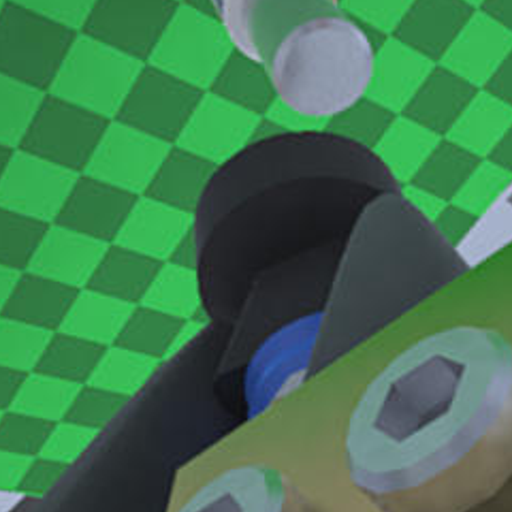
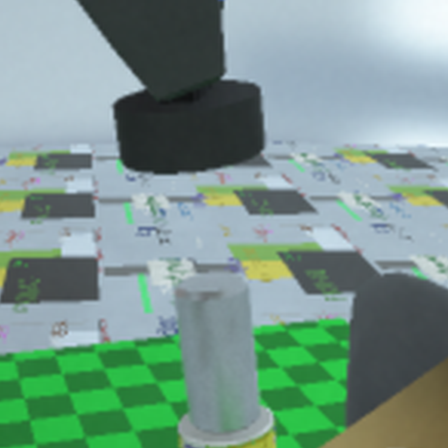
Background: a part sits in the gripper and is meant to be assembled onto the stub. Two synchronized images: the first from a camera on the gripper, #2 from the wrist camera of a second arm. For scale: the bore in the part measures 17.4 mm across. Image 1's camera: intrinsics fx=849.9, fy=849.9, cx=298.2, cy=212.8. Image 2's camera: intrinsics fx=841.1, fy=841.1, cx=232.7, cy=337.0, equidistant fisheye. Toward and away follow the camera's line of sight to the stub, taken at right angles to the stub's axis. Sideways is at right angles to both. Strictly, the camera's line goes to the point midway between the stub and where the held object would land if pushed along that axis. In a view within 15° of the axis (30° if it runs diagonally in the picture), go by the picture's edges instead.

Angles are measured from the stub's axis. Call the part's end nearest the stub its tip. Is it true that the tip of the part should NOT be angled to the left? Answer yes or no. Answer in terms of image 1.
no
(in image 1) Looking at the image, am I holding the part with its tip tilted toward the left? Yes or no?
No
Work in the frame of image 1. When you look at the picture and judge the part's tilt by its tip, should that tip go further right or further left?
The tip should go further left.
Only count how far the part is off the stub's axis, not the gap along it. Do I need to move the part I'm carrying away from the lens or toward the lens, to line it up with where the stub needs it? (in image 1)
I need to move it toward the lens.
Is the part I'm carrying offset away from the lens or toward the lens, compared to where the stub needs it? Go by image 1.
It's offset away from the lens.
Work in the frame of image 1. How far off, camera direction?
2.7 mm too far from the camera.
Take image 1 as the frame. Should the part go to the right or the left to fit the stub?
It should go to the right.
